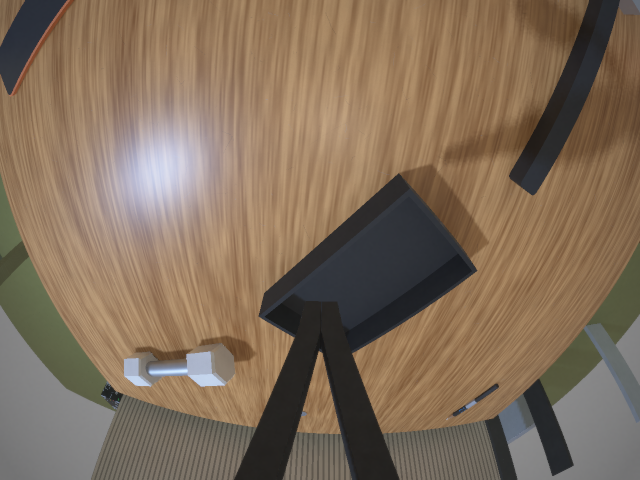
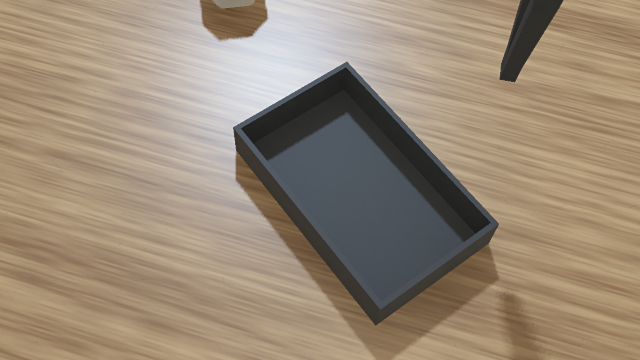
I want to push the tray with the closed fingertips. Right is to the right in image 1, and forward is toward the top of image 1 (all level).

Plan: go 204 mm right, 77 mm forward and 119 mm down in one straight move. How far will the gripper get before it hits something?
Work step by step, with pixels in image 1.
Path of the gripper's tip: [321, 309] to [554, 128]
Height above the table: 121 mm to 2 mm
After 214 mm, a finger hits the hammer at [549, 135].
Answer: About 214 mm
